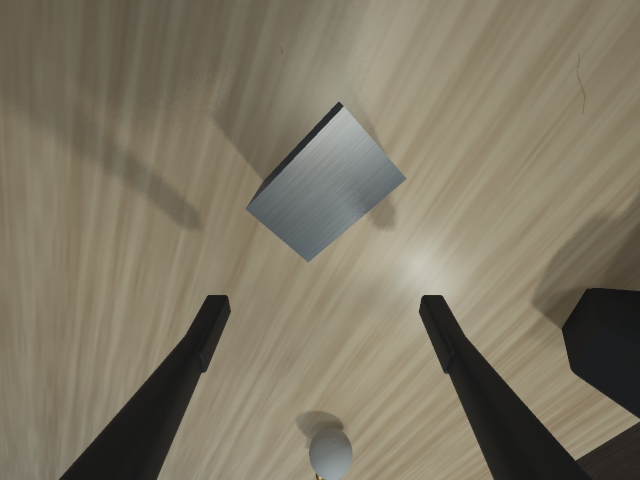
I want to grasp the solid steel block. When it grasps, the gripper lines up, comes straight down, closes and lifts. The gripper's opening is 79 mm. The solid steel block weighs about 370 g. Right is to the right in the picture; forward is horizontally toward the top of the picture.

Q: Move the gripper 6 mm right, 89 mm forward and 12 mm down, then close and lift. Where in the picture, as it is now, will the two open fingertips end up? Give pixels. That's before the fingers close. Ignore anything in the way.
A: (219, 55) and (475, 52)

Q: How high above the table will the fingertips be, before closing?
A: 20 mm

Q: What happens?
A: The fingers miss it, and close on air.

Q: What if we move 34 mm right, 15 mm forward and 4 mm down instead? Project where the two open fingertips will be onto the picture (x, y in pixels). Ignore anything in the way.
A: (311, 268) and (507, 268)

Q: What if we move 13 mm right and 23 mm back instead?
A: (266, 344) and (441, 344)

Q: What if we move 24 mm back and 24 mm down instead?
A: (249, 309) and (399, 309)

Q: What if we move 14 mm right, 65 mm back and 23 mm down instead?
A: (280, 364) and (415, 365)

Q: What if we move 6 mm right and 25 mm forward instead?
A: (235, 251) and (445, 251)

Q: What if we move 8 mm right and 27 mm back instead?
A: (256, 349) and (428, 349)

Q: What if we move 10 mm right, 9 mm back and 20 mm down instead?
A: (265, 292) and (426, 292)
